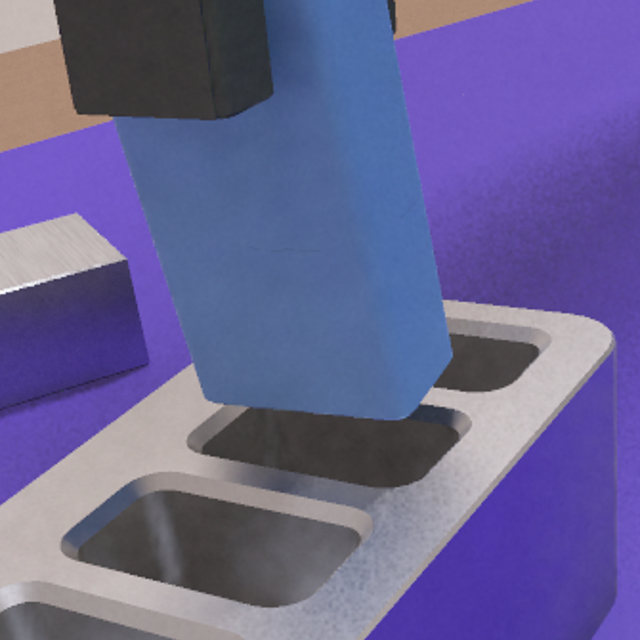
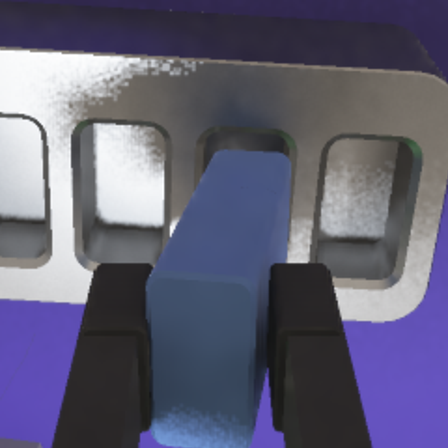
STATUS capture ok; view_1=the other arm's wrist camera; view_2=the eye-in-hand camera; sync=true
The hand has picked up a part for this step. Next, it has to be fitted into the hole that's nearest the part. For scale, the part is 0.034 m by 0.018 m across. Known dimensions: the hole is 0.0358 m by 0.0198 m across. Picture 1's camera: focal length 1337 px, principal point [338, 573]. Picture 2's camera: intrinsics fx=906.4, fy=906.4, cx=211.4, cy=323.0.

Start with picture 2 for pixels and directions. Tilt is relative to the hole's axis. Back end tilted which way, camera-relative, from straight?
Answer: Toward the camera.

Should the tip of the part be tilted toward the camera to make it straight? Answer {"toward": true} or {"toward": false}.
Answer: {"toward": true}

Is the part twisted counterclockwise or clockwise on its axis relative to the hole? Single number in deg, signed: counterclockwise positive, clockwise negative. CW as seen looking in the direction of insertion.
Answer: 3

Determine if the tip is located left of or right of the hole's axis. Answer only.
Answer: right

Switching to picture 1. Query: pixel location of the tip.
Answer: [327, 380]

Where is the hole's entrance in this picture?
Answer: [326, 431]

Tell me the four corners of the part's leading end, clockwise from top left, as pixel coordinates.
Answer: [259, 343], [452, 356], [405, 421], [205, 402]

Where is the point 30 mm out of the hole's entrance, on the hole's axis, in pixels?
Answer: [298, 231]

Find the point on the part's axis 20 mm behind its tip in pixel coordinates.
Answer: [294, 253]

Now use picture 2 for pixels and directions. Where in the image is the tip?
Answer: [249, 221]

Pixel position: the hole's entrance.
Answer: [242, 208]

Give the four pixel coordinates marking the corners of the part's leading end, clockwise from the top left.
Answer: [215, 151], [288, 155], [282, 287], [214, 282]

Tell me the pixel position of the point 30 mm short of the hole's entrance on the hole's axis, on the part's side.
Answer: [240, 264]

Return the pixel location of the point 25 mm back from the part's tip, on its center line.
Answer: [235, 265]

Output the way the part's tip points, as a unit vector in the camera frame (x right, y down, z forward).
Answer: [0.16, -0.46, 0.87]

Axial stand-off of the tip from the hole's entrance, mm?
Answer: 7 mm

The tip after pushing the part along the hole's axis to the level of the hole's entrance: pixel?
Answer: [250, 209]

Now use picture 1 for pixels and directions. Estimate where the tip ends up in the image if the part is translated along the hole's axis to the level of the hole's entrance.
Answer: [333, 425]
